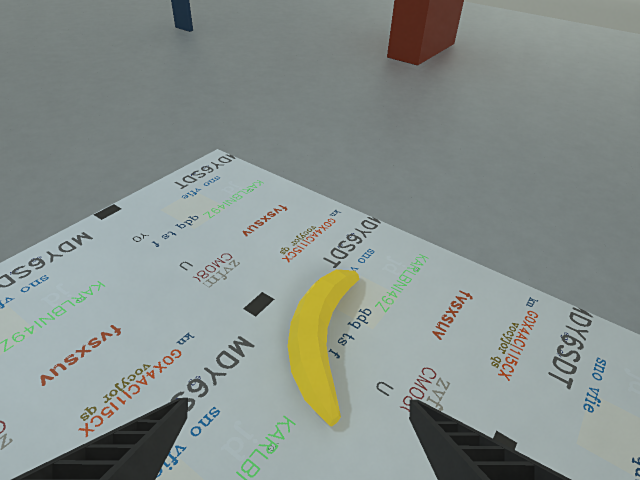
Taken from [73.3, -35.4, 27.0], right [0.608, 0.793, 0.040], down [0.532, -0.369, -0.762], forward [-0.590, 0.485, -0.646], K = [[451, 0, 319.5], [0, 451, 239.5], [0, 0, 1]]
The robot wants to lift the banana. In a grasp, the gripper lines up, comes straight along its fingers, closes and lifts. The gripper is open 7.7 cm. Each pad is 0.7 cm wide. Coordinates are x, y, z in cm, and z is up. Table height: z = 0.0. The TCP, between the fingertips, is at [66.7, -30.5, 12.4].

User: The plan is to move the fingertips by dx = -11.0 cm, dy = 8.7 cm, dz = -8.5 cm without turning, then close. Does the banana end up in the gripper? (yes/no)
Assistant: no

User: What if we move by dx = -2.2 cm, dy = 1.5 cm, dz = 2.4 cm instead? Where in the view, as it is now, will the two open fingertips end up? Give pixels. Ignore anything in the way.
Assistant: [189, 303] and [404, 306]

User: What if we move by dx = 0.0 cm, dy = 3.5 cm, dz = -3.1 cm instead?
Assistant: [276, 399] and [454, 401]

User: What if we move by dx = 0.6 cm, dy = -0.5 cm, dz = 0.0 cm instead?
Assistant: [181, 428] and [411, 430]

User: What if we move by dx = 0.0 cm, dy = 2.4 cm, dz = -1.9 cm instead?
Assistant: [251, 398] and [442, 400]
